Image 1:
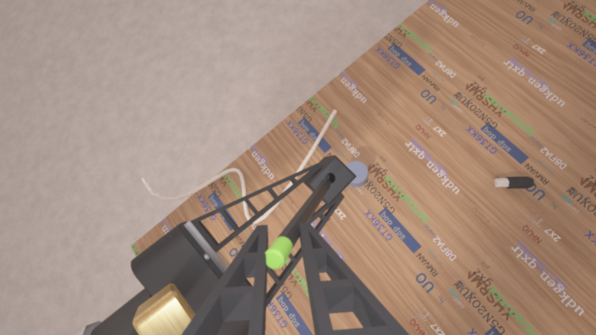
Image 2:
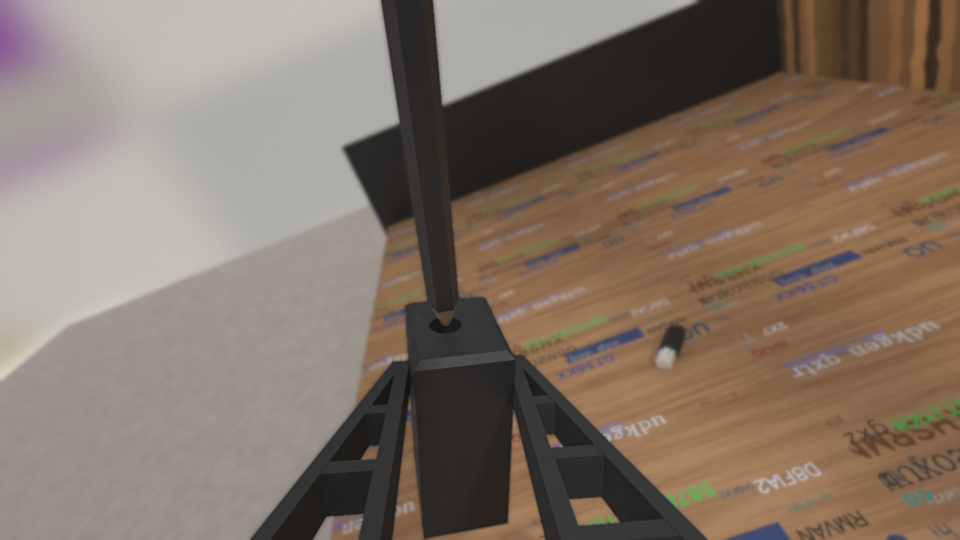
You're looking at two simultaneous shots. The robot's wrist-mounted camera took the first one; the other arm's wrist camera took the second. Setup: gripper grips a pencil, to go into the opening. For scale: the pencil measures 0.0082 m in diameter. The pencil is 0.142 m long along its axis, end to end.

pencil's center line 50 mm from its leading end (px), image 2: (427, 170)
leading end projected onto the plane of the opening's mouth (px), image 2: (446, 329)
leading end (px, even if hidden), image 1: (328, 180)
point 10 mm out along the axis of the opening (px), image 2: (444, 292)
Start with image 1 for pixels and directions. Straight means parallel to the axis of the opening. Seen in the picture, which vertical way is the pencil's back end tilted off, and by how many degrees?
Down, 9°
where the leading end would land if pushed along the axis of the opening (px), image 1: (328, 180)
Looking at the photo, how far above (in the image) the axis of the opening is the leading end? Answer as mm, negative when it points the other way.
-1.8
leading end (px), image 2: (446, 328)
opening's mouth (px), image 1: (330, 178)
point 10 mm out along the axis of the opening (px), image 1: (332, 178)
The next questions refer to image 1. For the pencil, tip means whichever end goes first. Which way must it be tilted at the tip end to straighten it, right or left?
left
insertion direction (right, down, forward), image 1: [-0.07, -0.01, 1.00]
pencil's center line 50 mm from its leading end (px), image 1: (317, 196)
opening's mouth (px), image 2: (445, 325)
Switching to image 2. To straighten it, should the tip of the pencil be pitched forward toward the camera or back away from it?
The tip should be pitched forward toward the camera.
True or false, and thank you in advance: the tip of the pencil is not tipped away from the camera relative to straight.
False
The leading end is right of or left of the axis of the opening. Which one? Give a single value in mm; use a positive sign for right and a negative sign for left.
0.4
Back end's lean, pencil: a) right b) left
b
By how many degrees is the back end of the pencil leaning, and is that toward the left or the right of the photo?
4°, toward the left.
